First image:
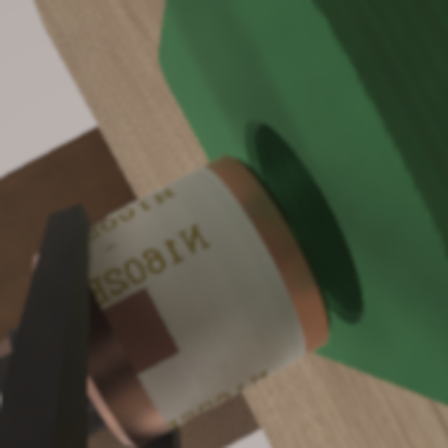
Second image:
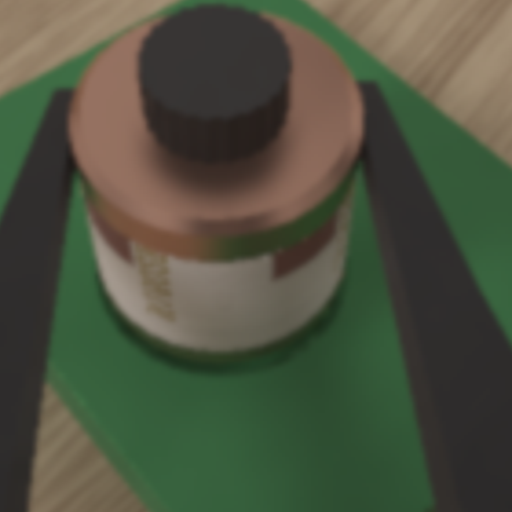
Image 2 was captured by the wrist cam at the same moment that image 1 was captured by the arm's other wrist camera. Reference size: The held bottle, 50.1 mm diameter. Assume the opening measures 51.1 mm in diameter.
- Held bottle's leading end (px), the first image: (279,246)
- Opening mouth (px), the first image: (301,223)
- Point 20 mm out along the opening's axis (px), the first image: (229,262)
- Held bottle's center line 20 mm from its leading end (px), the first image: (205,287)
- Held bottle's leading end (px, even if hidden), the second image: (222,259)
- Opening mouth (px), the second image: (222,263)
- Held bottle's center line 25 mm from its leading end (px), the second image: (219,195)
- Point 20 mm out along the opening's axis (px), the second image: (220,214)
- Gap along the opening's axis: 8.1 mm
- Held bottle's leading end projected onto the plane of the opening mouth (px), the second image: (222,278)
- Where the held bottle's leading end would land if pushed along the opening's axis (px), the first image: (308,231)
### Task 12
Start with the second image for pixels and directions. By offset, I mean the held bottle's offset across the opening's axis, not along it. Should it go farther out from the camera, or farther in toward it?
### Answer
Farther out from the camera, 3.8 mm.
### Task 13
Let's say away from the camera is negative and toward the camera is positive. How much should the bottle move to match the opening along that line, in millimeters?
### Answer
-3.8 mm
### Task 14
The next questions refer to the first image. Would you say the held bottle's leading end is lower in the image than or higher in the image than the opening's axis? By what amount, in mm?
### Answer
Lower, 2.5 mm
